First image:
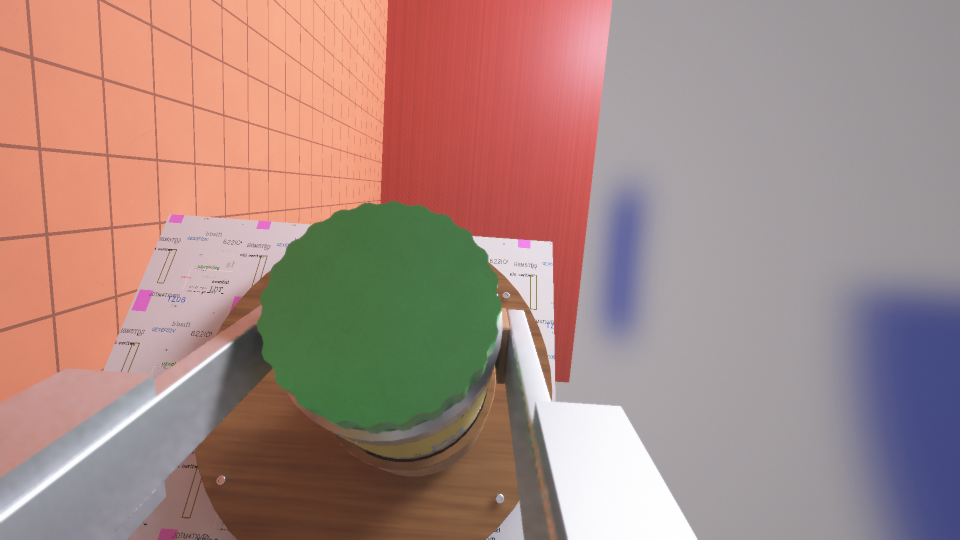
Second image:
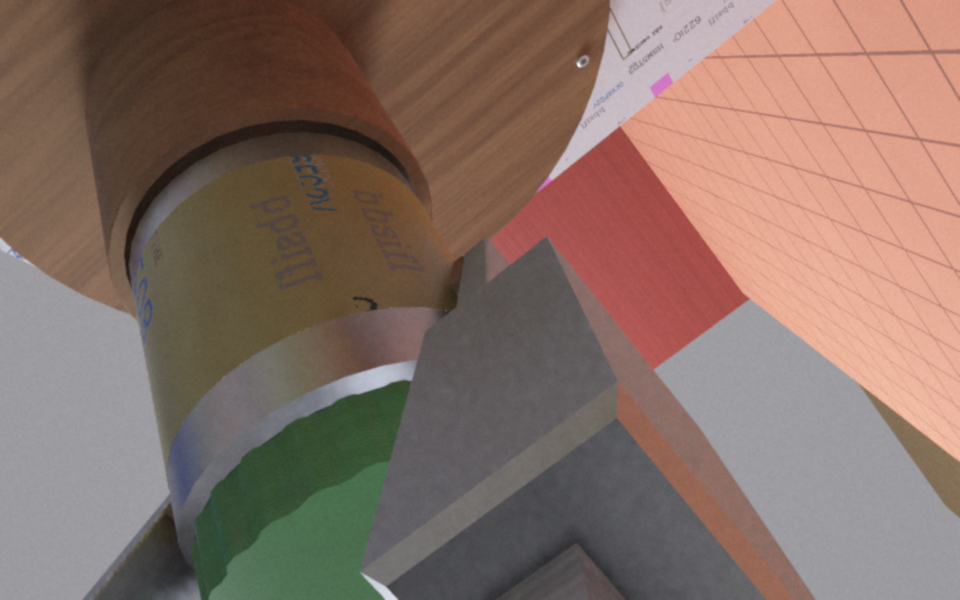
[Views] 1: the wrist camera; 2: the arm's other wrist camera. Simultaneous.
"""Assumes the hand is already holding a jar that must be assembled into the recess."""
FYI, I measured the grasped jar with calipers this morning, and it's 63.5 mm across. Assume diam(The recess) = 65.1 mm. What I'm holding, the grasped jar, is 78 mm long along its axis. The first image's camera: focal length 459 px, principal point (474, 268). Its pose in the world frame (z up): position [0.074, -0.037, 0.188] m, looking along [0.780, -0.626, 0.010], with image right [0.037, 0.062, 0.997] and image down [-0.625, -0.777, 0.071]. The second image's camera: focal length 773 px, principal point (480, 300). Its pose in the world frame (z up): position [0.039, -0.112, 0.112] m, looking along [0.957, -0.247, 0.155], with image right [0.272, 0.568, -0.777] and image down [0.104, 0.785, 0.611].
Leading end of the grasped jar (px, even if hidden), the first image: (409, 374)
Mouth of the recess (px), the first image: (408, 375)
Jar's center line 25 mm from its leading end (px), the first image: (402, 357)
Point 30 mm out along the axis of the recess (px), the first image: (400, 354)
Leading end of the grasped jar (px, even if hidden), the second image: (283, 252)
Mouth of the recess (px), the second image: (283, 248)
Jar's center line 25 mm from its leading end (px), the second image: (313, 330)
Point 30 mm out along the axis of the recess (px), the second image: (320, 343)
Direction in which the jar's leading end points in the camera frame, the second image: [-0.40, -0.67, 0.63]
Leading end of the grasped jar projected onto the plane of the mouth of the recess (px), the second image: (282, 249)
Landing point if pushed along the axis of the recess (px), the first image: (409, 374)
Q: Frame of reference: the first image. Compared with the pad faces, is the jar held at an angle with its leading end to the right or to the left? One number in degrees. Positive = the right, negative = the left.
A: 0
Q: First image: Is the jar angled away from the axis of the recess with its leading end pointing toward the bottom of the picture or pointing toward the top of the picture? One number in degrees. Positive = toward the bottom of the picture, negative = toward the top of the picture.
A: 0
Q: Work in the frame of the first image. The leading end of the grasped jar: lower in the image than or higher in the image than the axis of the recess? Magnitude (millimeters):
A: 0.1 mm higher
